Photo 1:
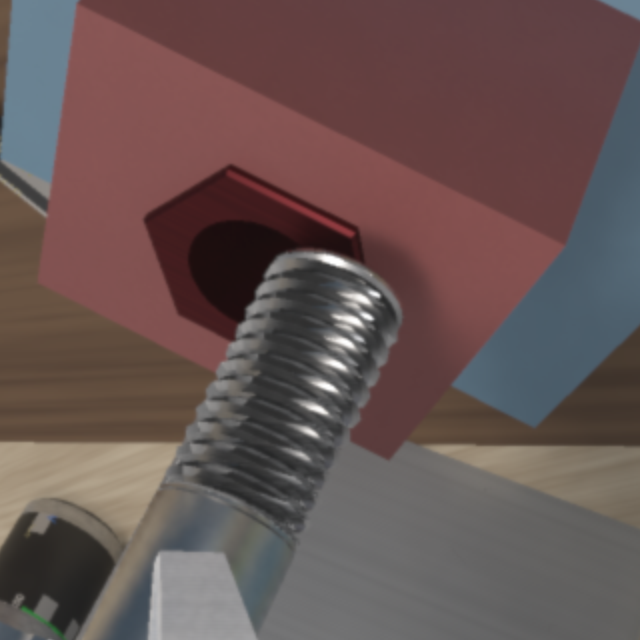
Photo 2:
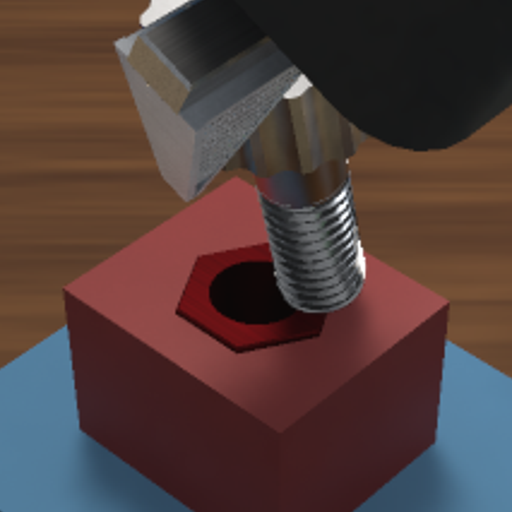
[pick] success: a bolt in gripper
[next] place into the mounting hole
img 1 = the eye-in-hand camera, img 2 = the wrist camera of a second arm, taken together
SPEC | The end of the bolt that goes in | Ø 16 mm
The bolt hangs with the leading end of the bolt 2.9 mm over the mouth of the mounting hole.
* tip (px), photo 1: (337, 290)
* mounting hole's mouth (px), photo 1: (256, 279)
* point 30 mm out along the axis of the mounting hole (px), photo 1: (147, 478)
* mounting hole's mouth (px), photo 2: (257, 292)
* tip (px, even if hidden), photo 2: (322, 281)
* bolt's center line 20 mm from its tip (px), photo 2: (308, 207)
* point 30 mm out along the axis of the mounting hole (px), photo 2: (255, 156)
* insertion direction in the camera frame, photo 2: [-0.02, 0.69, 0.72]
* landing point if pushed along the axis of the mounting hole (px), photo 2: (322, 293)
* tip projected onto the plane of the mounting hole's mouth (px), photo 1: (346, 272)

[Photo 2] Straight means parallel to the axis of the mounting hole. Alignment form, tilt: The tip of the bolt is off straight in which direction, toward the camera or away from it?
The tip is off straight by 11° away from the camera.

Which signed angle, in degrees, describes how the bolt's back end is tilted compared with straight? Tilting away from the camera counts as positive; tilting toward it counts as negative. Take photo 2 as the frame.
-11°

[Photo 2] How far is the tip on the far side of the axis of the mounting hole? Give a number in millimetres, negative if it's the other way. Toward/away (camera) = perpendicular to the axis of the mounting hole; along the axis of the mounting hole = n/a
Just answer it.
-0.2

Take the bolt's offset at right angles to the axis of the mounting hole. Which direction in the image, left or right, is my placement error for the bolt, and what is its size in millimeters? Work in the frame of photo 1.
Right, 8.6 mm

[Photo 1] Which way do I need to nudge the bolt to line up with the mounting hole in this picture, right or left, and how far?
Left, 8.6 mm
